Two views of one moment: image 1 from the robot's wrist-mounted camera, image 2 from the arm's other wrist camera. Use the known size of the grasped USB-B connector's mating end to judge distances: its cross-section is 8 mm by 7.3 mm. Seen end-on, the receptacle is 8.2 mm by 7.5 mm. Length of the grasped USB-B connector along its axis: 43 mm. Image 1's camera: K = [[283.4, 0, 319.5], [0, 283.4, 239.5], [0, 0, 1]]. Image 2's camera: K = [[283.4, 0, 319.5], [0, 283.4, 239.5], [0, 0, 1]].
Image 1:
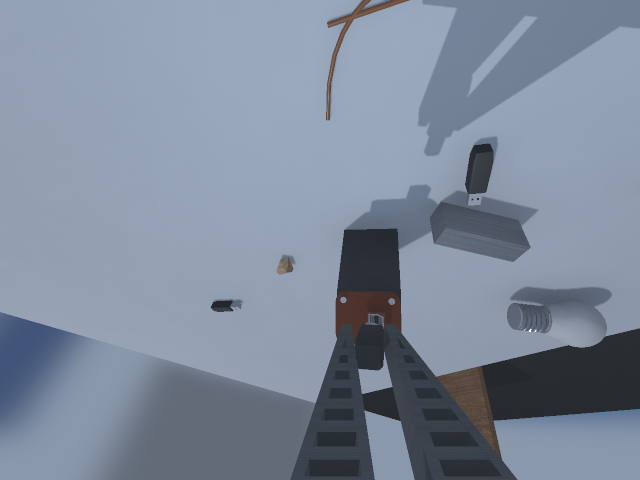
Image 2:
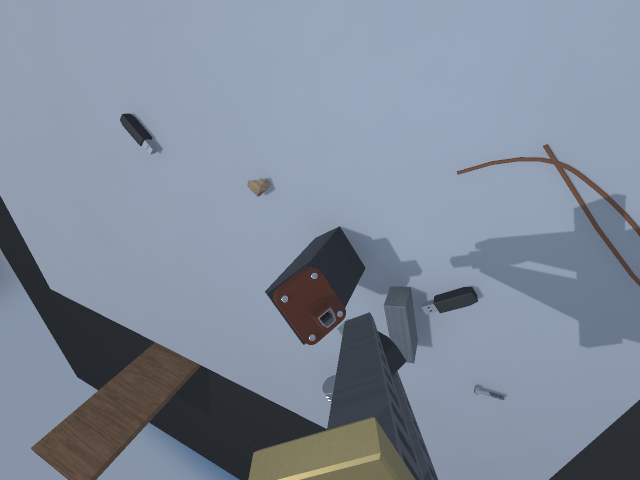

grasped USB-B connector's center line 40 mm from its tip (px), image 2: (389, 358)
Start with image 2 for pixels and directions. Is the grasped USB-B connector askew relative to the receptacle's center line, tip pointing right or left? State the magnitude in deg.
right, 1°
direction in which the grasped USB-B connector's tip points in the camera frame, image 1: [0.23, 0.06, 0.97]
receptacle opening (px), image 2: (327, 318)
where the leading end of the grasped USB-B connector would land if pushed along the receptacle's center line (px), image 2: (328, 317)
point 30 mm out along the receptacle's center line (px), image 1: (373, 334)
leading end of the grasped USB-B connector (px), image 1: (373, 330)
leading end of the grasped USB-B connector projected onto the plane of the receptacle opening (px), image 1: (374, 321)
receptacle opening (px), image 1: (376, 322)
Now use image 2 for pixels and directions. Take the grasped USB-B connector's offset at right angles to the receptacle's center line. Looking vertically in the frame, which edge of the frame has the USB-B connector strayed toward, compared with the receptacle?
The top edge
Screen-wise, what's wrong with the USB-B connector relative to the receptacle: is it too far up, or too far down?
It's too far up on the screen.
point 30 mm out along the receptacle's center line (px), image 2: (350, 333)
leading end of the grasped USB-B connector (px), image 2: (346, 328)
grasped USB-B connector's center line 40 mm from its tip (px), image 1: (368, 355)
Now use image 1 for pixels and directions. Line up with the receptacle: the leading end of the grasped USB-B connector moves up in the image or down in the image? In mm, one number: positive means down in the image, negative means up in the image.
+0.7
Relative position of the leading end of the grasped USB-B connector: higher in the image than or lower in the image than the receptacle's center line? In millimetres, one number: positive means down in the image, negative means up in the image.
-0.7
